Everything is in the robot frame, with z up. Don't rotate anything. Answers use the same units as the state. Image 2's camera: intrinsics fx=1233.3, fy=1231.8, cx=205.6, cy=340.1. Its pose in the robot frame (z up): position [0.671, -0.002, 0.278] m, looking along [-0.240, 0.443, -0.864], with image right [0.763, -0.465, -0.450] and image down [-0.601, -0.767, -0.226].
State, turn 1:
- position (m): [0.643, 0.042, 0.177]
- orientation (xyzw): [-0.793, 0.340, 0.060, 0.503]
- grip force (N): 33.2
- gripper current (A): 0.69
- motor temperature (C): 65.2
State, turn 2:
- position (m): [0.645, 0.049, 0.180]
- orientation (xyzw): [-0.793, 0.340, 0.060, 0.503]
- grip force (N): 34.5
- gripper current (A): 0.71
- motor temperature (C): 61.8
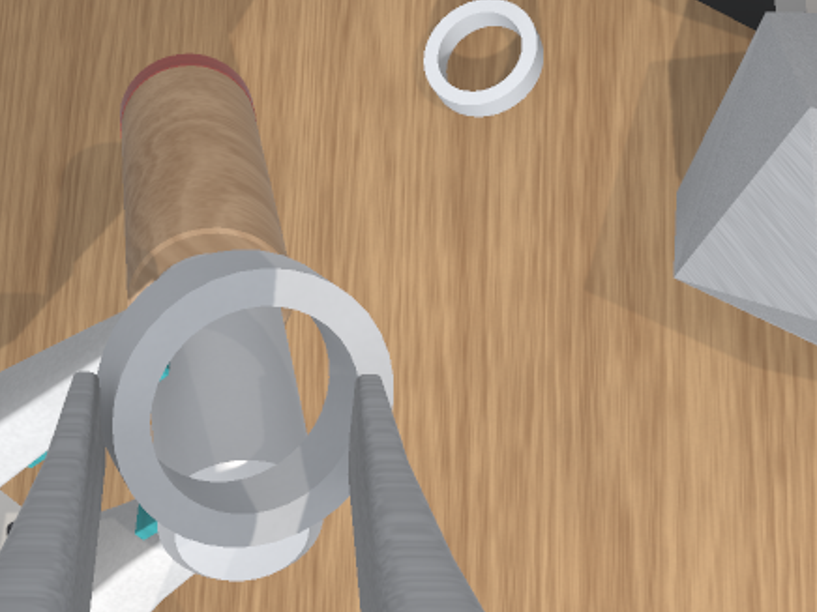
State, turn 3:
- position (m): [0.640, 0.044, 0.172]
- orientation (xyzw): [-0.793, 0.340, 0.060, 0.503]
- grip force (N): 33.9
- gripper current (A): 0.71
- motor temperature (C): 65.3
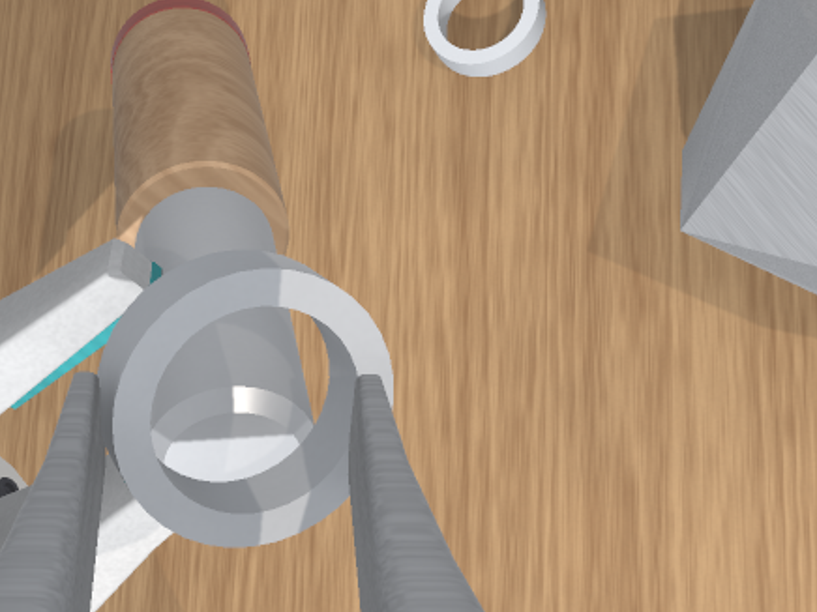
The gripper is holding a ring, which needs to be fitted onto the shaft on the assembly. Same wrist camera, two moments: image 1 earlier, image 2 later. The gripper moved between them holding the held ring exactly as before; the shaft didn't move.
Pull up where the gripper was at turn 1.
[0.643, 0.042, 0.177]
